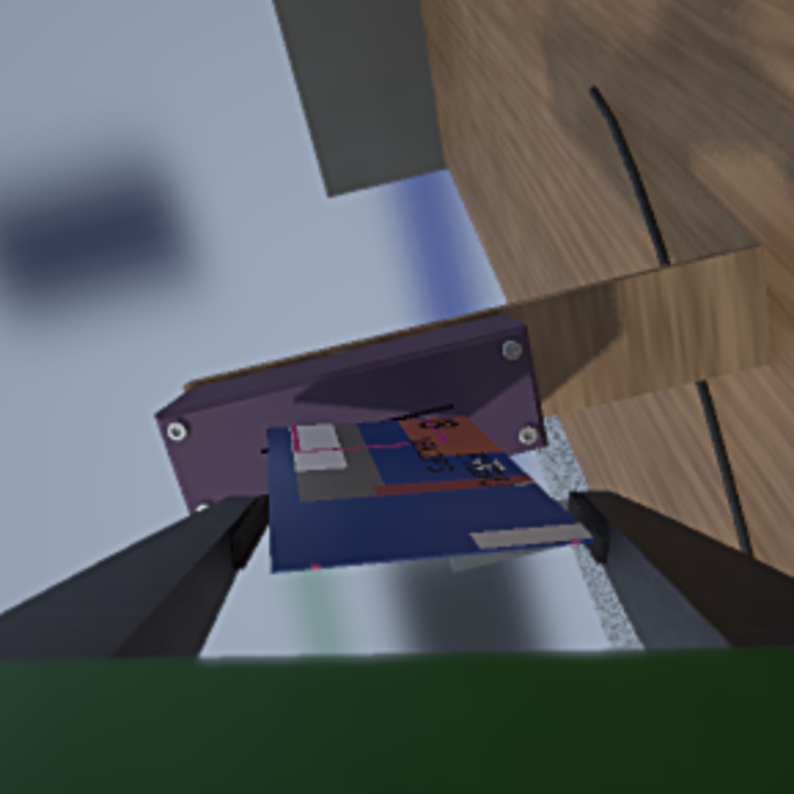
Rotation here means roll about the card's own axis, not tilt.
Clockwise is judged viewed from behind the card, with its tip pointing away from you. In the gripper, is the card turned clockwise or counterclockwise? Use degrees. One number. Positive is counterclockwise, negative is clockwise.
0
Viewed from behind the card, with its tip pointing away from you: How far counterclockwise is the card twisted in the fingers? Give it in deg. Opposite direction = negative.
0
